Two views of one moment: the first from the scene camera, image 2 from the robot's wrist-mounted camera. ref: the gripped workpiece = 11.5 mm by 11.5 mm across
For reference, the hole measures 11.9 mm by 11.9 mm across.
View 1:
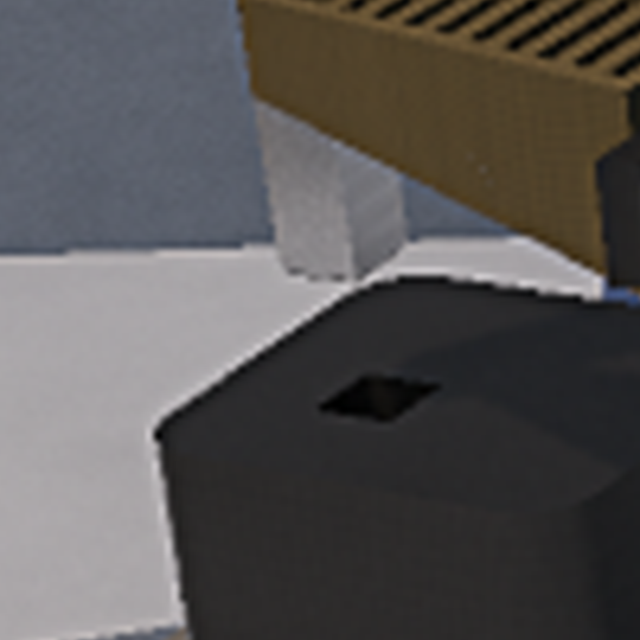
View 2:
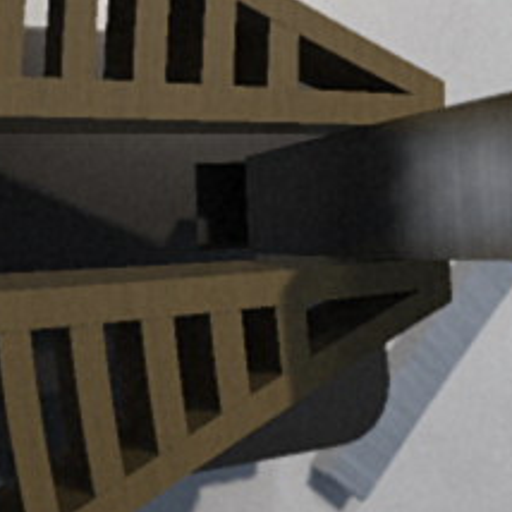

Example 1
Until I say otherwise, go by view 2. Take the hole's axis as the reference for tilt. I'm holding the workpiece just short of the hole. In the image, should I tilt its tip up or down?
Up
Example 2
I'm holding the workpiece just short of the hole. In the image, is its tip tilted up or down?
Down
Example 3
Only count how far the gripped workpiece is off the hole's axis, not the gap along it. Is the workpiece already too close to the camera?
No
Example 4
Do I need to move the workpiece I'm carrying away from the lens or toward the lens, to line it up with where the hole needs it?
I need to move it toward the lens.
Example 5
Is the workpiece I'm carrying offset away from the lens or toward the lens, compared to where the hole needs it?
It's offset away from the lens.
